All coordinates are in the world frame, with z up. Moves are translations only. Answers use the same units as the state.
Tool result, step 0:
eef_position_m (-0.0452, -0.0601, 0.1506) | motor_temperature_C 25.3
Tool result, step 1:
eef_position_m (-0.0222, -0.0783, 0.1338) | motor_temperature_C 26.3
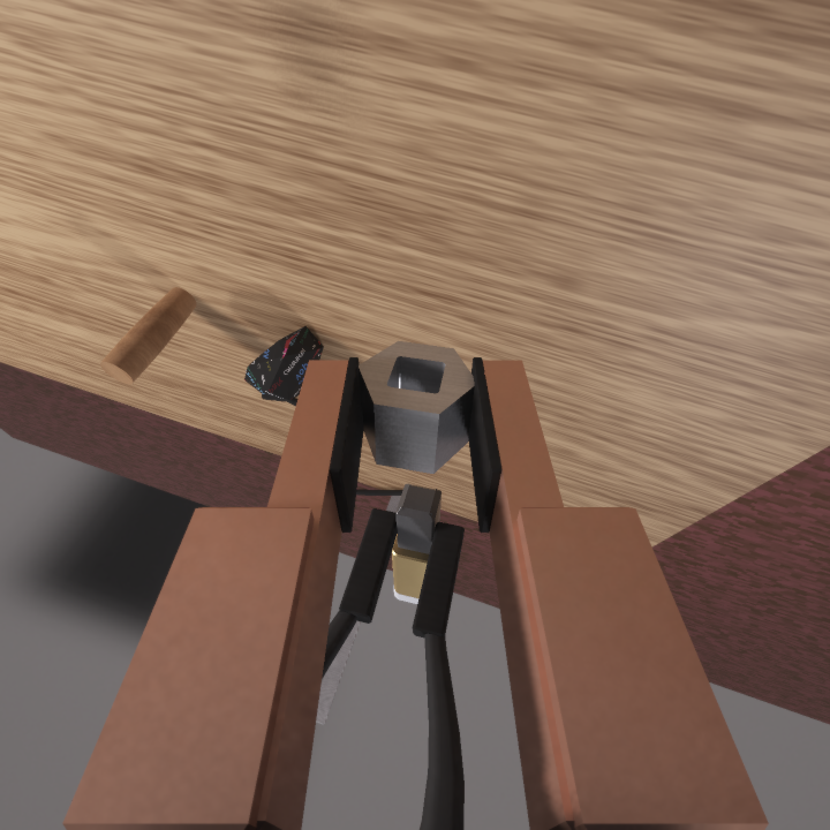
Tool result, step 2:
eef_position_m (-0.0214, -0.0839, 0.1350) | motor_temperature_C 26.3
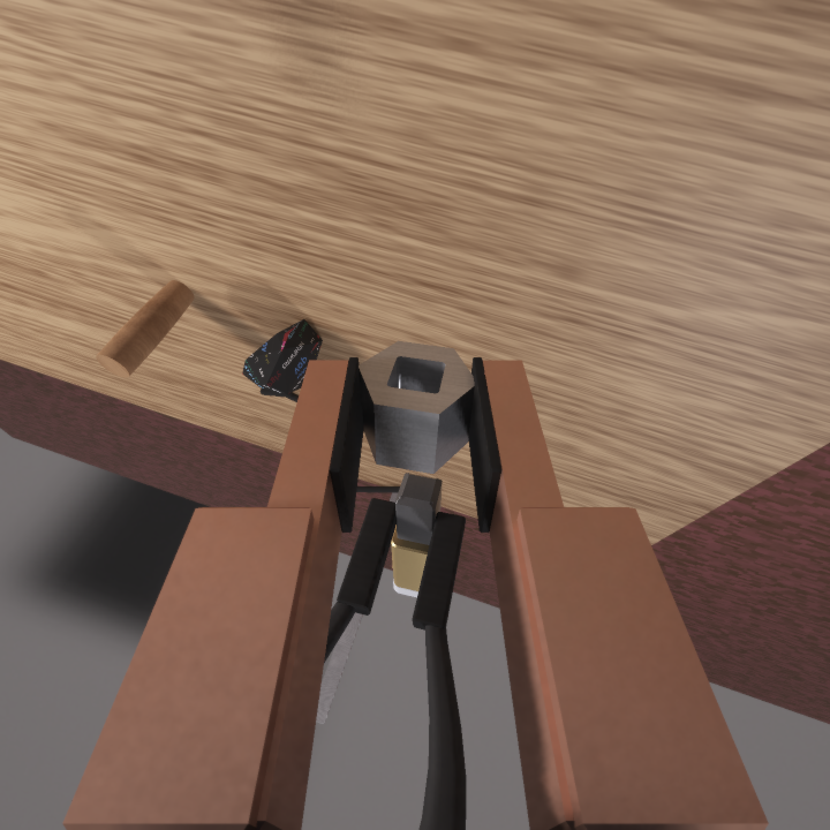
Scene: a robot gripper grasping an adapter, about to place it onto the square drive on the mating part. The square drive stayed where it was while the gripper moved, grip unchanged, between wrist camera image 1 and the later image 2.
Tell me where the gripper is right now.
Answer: (-0.0214, -0.0839, 0.1350)

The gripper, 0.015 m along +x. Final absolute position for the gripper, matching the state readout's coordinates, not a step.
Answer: (-0.0064, -0.0839, 0.1350)
